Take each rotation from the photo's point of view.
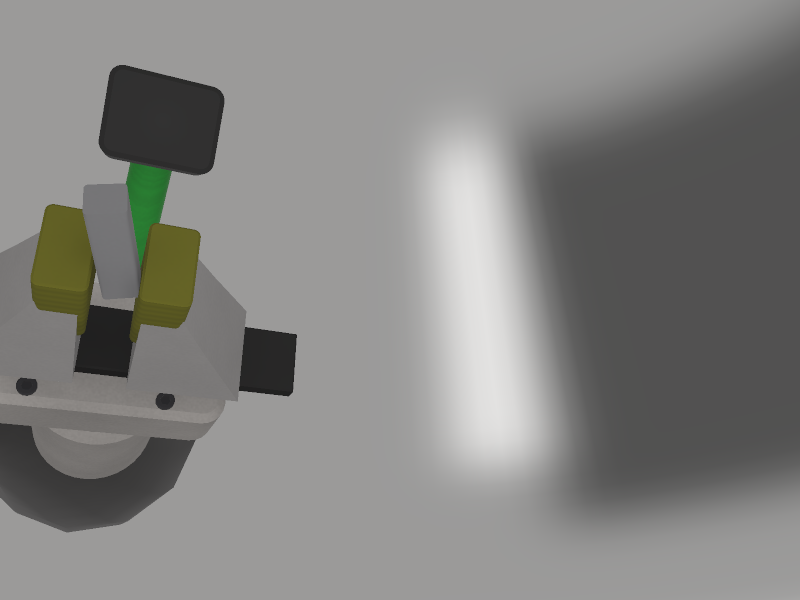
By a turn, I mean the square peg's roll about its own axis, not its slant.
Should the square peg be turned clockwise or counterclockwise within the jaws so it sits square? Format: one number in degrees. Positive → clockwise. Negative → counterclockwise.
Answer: 7

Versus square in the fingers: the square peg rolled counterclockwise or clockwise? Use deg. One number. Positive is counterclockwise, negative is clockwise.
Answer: 7
